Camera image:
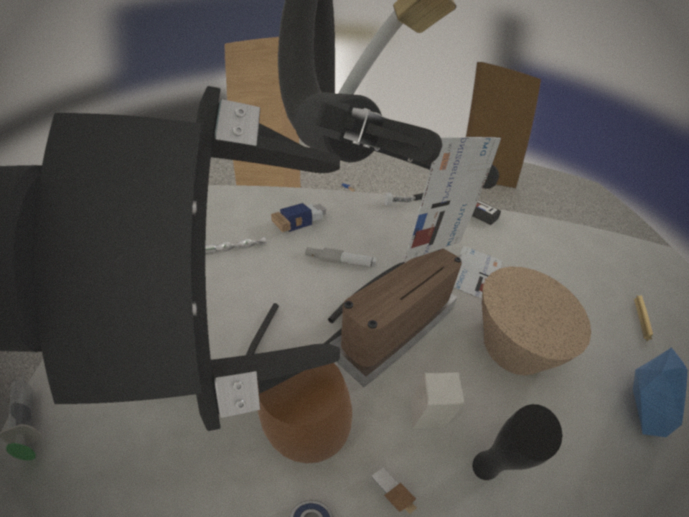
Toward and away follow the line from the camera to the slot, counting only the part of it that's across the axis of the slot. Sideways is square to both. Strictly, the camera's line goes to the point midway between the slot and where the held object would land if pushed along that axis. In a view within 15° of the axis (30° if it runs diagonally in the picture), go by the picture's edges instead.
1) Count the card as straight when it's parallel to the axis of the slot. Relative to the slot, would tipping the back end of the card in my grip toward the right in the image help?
No
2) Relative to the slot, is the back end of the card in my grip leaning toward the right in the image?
Yes
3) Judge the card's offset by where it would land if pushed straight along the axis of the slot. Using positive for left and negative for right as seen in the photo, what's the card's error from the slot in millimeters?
-1.1 mm
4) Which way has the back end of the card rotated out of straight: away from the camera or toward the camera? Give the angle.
Toward the camera, 6°
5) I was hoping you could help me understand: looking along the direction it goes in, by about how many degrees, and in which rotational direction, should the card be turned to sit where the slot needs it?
15° counterclockwise
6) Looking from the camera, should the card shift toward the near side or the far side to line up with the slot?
Near side
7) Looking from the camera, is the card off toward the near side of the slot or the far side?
Far side
